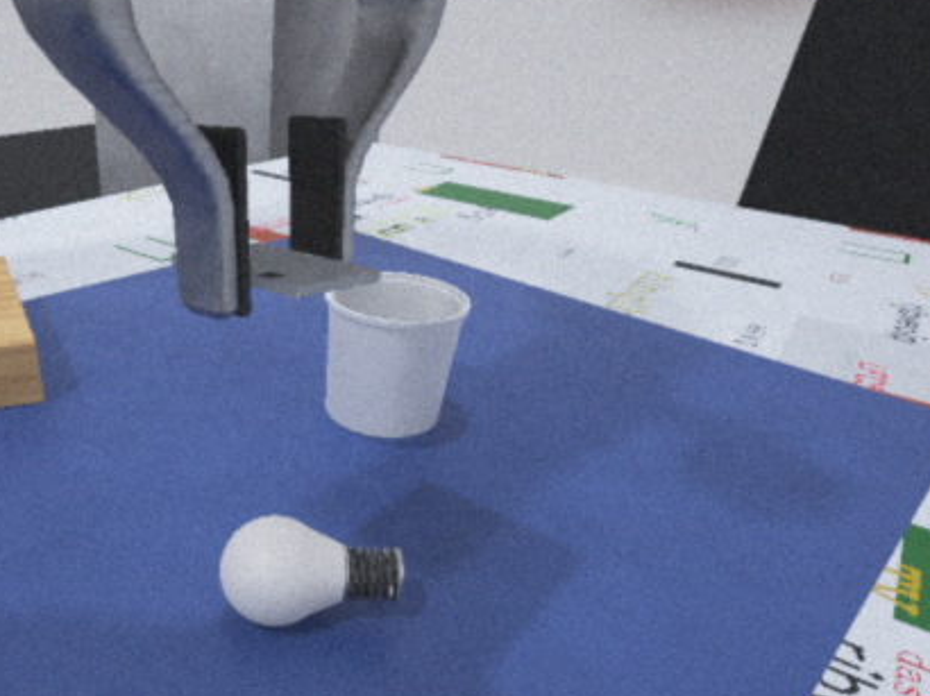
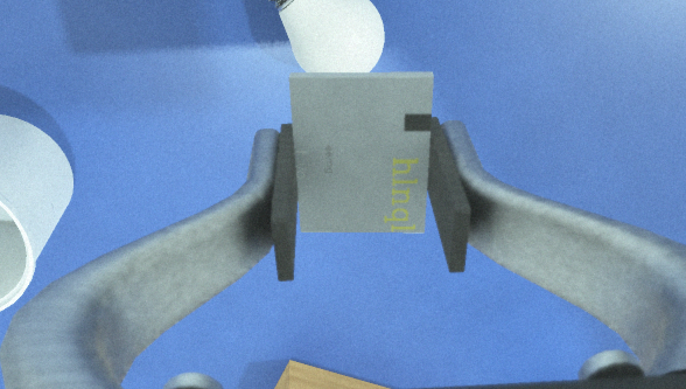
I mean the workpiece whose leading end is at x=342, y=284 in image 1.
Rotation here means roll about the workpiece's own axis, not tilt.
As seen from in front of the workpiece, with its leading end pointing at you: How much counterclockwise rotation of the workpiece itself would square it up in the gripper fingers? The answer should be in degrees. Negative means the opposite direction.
+4
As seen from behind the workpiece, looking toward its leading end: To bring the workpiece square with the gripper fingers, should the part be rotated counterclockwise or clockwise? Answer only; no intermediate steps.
Clockwise
